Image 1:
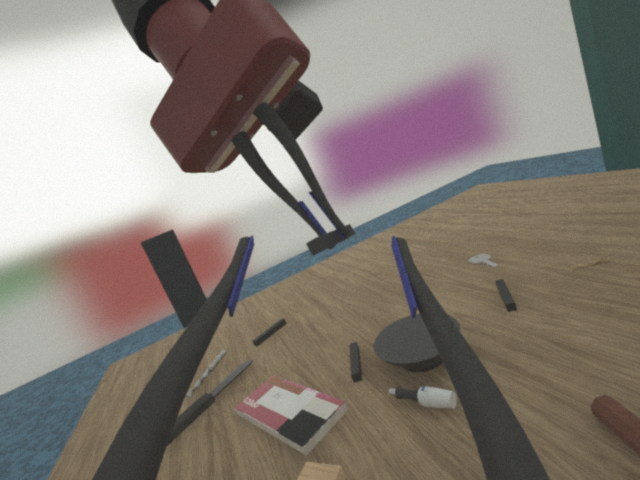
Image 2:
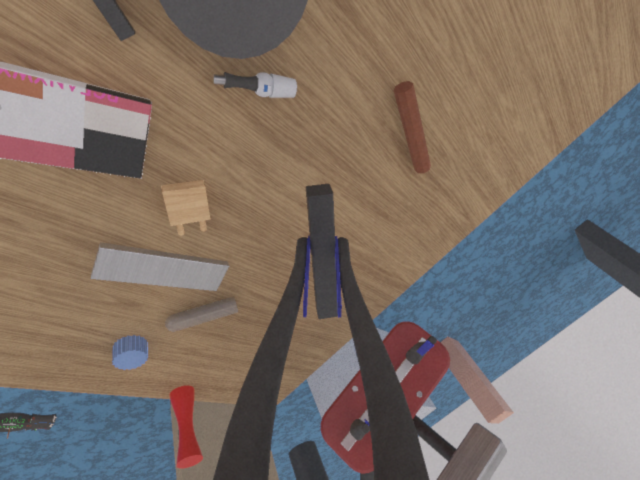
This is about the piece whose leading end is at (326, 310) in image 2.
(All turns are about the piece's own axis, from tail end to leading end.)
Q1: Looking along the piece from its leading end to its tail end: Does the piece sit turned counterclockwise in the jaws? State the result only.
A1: No
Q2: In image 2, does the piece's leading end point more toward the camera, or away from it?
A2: Away
